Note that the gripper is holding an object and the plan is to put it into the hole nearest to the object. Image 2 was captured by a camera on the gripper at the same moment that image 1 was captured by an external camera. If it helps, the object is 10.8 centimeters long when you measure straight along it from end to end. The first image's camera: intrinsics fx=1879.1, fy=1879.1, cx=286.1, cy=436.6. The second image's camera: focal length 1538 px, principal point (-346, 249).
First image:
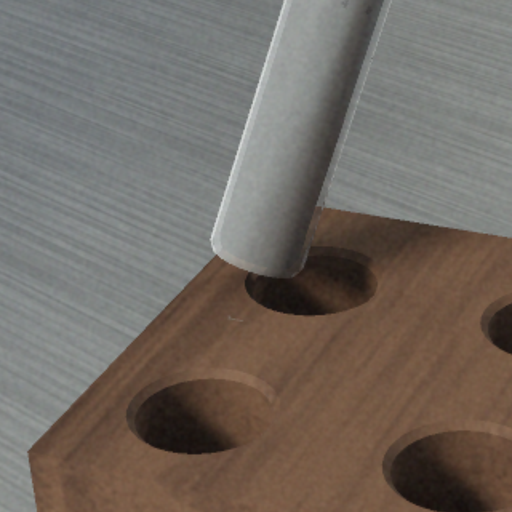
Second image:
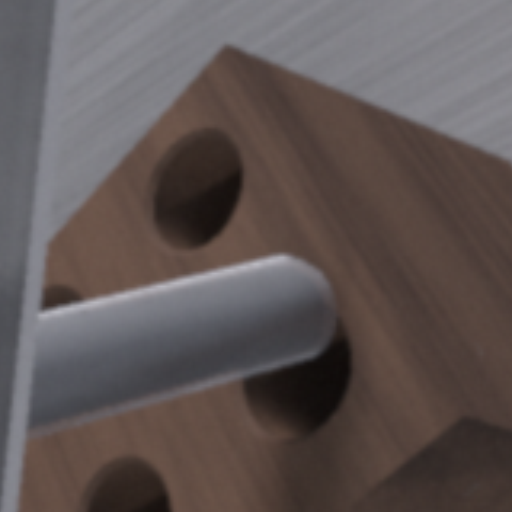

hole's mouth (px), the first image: (314, 279)
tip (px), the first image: (254, 260)
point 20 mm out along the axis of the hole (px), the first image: (306, 125)
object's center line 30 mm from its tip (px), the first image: (333, 13)
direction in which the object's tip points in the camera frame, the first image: [-0.30, 0.89, 0.35]
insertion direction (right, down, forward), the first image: [0.05, 0.82, 0.56]
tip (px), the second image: (295, 306)
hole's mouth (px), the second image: (290, 370)
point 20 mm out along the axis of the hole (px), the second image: (154, 329)
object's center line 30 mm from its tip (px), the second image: (93, 360)
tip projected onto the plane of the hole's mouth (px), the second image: (316, 313)
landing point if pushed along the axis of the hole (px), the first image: (256, 284)
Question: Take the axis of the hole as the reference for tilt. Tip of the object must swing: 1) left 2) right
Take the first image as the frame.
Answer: 2
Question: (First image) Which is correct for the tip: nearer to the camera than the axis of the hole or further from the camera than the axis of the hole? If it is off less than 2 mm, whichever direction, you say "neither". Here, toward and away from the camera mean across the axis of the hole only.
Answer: neither
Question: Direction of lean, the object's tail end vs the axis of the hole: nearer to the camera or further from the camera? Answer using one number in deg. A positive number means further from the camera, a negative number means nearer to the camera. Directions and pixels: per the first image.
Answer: 13
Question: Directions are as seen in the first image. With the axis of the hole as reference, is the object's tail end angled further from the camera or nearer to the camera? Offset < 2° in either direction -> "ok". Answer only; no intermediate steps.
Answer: further
